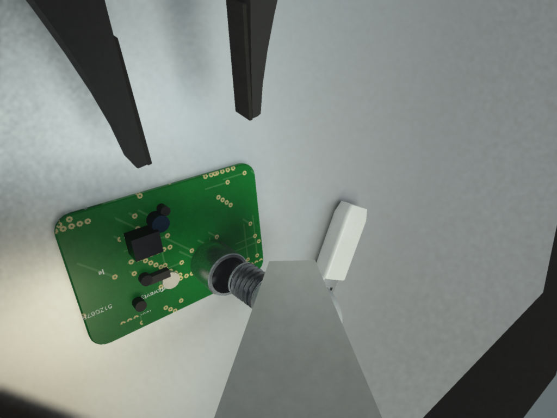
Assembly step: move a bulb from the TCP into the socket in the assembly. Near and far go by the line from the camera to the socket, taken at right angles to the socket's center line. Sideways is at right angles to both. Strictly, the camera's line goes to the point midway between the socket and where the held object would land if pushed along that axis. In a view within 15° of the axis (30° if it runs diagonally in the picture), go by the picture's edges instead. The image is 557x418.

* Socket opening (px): [229, 275]
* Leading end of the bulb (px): [241, 277]
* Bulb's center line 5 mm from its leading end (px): [249, 283]
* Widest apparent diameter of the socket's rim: 39 px
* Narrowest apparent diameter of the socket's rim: 29 px
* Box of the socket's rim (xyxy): [211, 257, 245, 293]
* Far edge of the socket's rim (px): [240, 283]
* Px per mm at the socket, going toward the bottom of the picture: 2.6
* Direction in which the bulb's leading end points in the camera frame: [-0.70, -0.34, 0.63]
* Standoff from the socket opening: 4 mm
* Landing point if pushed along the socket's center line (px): [235, 273]
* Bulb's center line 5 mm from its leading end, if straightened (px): [248, 283]
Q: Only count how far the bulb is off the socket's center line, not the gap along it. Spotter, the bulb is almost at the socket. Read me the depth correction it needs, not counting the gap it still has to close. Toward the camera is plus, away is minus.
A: +2 mm
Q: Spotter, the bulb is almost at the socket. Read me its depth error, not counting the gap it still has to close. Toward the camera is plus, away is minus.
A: -2 mm
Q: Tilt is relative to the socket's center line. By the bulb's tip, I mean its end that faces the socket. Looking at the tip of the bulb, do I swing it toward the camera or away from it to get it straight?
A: Away
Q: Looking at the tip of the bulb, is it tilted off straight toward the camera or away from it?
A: Toward
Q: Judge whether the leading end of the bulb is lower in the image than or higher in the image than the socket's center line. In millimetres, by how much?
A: Higher, 2 mm
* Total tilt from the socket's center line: 9°
